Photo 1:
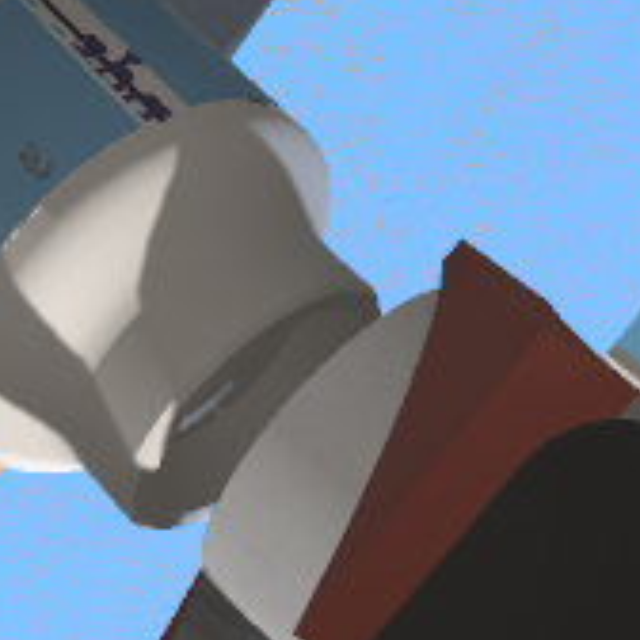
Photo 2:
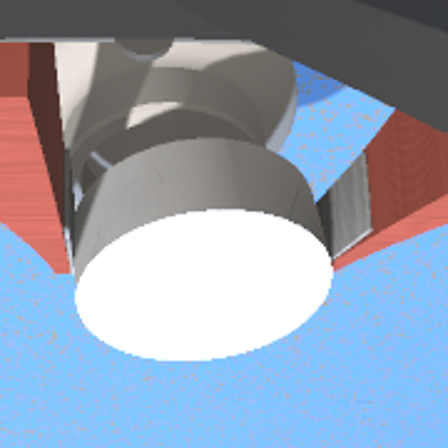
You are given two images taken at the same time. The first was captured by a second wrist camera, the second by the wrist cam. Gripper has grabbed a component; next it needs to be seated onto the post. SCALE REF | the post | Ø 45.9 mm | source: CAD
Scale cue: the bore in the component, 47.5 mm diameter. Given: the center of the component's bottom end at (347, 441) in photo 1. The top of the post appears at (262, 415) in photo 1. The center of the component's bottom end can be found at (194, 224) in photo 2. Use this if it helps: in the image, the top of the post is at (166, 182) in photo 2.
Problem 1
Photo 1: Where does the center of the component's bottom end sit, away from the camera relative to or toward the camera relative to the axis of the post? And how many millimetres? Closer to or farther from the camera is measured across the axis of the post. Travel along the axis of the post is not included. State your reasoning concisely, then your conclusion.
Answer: Photo 1: leading end at (347, 441), post at (262, 415)
Photo 2: leading end at (194, 224), post at (166, 182)
Let g be the gap along the axis, d the offset away from photo 1's camera, and s the offset to the right in photo 1
s ≈ 5.5 mm
In photo 1 it looks 10.2 mm out along the axis: 0.94 g + 0.35 d - 0.01 s = 10.2
In photo 2 it looks 5.5 mm across the axis (right is positive): -0.45 d + 0.89 s = 5.5
Solving: g = 11.4 mm, d = -1.3 mm
Answer: toward, 1.3 mm
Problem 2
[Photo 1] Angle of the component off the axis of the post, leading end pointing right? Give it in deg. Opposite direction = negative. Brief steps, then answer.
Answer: Leading end at (347, 441)
10 mm back along its center line: (404, 489)
If it were straight, that would be at (402, 492)
The difference has a component of 3.1 px right
At about 7.72 px/mm, that's 3.1 / 7.72 = 0.4 mm
Its back end leans asin(0.4 / 10) = 2° that way, so its leading end points left
Answer: -2
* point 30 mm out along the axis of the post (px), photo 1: (422, 569)
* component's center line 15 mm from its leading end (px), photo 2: (203, 281)
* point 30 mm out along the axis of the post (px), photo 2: (173, 294)
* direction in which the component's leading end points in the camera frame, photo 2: [-0.05, -0.80, 0.59]
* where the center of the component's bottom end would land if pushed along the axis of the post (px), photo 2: (191, 184)
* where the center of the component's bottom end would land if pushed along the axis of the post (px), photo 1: (288, 384)
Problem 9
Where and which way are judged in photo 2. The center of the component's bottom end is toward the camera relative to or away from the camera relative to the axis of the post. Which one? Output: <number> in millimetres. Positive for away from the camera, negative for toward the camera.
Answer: 1.5
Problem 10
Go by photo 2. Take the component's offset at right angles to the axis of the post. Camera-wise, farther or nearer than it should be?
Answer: Farther
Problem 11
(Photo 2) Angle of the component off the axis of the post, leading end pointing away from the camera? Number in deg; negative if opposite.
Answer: 0
